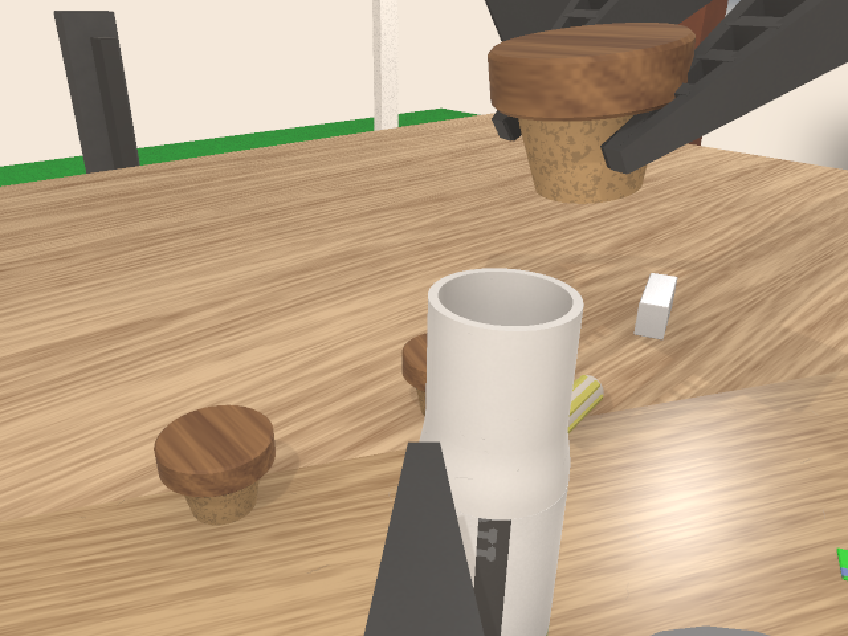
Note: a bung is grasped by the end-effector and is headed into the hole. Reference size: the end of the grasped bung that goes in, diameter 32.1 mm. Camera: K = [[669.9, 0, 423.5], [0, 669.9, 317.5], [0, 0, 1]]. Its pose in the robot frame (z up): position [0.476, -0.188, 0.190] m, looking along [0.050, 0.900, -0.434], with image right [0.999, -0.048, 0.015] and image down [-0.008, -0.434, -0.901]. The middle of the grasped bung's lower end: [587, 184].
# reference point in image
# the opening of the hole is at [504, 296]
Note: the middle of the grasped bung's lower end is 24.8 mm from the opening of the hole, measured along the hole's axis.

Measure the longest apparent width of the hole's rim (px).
135 px

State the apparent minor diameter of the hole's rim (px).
54 px

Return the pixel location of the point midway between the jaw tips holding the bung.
[552, 144]

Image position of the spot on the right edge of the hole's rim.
[573, 302]

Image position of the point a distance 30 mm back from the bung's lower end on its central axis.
[588, 57]

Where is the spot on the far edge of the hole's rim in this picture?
[510, 272]

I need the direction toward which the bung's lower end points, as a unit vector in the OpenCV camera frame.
[0.12, 0.86, 0.49]

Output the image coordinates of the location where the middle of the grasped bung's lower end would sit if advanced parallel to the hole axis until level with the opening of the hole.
[576, 277]

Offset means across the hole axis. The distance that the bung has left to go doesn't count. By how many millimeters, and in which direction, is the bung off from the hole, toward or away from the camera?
16.7 mm away from the camera

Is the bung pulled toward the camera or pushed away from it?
pushed

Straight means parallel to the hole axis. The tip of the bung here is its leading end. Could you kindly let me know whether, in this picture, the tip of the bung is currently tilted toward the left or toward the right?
The tip is tilted toward the right.

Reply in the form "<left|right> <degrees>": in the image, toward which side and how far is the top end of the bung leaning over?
left 7

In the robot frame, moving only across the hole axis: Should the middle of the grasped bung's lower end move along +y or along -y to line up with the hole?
-y

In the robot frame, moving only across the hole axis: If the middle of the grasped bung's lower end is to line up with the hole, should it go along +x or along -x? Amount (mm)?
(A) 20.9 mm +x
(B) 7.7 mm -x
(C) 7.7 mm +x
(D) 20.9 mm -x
D

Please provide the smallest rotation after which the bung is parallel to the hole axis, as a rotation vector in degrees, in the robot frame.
[-4, 8, 0]

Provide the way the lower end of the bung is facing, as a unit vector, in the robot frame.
[0.14, 0.06, -0.99]

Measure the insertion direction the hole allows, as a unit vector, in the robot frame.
[0.00, 0.00, -1.00]

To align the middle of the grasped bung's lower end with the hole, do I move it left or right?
left

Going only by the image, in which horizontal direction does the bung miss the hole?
Rightward

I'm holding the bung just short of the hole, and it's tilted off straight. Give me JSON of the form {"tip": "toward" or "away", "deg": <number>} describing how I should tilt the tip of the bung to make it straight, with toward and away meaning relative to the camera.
{"tip": "toward", "deg": 5}
